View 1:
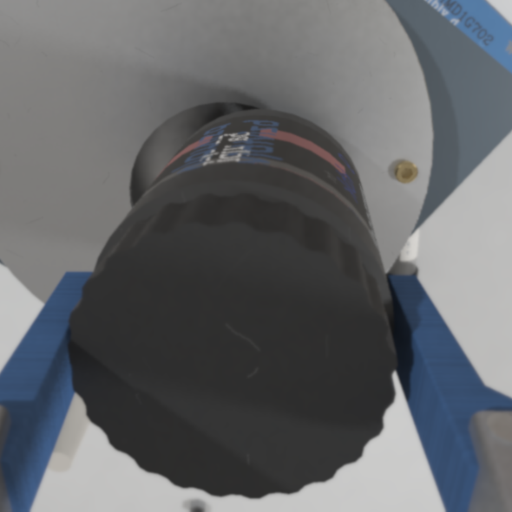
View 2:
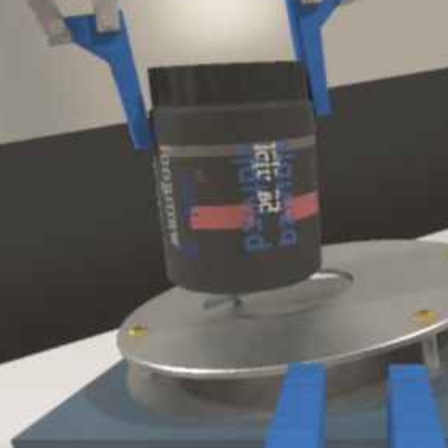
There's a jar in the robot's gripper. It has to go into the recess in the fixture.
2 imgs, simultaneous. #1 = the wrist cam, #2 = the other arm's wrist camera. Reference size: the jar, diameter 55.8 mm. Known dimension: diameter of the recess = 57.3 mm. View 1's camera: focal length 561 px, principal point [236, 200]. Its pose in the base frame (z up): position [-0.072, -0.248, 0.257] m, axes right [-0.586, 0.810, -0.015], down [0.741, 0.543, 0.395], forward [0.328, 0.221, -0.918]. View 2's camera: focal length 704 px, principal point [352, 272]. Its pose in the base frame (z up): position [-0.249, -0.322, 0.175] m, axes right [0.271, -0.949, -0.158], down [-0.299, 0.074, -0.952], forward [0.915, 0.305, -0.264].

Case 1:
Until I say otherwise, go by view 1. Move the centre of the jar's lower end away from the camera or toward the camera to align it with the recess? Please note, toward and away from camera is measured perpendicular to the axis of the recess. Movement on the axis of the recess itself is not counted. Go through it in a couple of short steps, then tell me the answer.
View 1: leading end at [262, 206], recess at [225, 196]
View 2: leading end at [246, 273], recess at [278, 291]
Let g be the gap along the axis, d the offset away from view 1's camera, and s the offset to the right in view 1
s ≈ 10.7 mm
In view 1 it looks 1.8 mm out along the axis: 0.39 g + 0.92 d - 0.08 s = 1.8
In view 2 it looks 8.9 mm out along the axis: 0.96 g + 0.27 d - 0.05 s = 8.9
Solving: g = 10.2 mm, d = -1.5 mm
So: away

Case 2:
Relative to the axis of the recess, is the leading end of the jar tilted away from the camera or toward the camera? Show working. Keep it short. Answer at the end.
Leading end at [262, 206]
50 mm back along its center line: [242, 298]
If it were straight, that would be at [268, 308]
The difference has a component of 8.5 px toward the camera
At about 4.26 px/mm, that's 8.5 / 4.26 = 2.0 mm
Its rear end leans asin(2.0 / 50) = 2° that way, so its leading end points away from the camera
So: away

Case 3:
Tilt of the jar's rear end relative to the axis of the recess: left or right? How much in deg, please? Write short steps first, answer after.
Leading end at [262, 206]
50 mm back along its center line: [242, 298]
If it were straight, that would be at [268, 308]
The difference has a component of 26.6 px left
At about 5.05 px/mm, that's 26.6 / 5.05 = 5.3 mm
Its rear end leans asin(5.3 / 50) = 6° that way, so its leading end points right
So: left, 6°

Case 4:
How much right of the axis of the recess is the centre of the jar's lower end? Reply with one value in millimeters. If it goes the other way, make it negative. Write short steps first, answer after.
Leading end at [262, 206], recess at [225, 196]
Gap along the axis ≈ 10.2 mm
Pushed straight in, it lands at [261, 192]
Its miss has a component of 35.9 px right
Scale that way ≈ 3.36 px/mm
Offset = 35.9 / 3.36 = 10.7 mm
So: 10.7

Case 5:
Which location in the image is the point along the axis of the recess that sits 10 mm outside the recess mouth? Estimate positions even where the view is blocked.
[224, 210]

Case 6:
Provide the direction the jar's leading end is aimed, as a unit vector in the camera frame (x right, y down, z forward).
[0.12, -0.36, 0.93]

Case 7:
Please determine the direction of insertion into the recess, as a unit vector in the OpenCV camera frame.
[0.01, -0.40, 0.92]

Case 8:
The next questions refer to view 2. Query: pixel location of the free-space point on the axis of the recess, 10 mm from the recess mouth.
[273, 266]

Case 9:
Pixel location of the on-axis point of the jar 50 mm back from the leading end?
[234, 134]

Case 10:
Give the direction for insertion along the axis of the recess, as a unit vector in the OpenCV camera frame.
[0.16, 0.95, 0.26]

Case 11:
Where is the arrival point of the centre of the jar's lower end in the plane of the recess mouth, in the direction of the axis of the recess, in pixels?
[252, 299]
